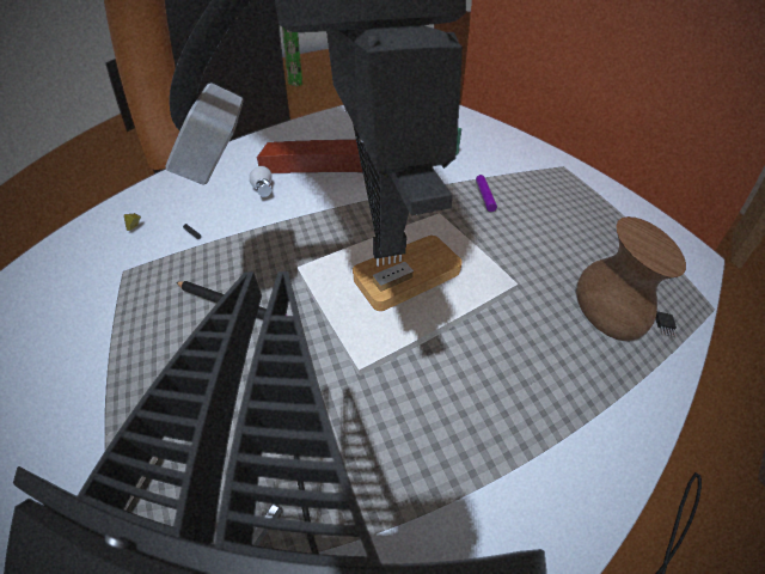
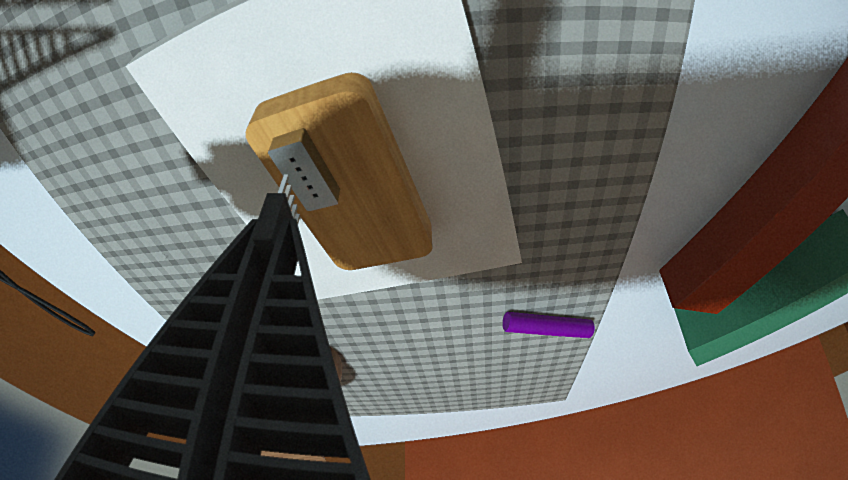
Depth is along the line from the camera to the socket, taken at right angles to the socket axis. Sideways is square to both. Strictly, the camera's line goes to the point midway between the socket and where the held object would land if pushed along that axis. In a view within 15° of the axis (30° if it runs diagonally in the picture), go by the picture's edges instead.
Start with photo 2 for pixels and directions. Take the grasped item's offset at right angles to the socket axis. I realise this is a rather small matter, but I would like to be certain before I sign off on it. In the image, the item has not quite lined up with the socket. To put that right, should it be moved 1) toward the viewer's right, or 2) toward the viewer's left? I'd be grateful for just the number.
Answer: 1
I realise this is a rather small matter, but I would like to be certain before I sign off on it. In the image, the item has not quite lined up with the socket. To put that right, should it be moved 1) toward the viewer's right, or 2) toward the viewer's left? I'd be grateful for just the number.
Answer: 1
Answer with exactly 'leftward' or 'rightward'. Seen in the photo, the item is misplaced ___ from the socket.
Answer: leftward
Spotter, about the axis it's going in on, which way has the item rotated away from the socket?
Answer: Clockwise
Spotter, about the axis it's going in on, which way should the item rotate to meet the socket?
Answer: Counterclockwise
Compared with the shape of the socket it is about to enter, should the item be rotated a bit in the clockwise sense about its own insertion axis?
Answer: No
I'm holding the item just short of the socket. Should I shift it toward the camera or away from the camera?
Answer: I should shift it away from the camera.
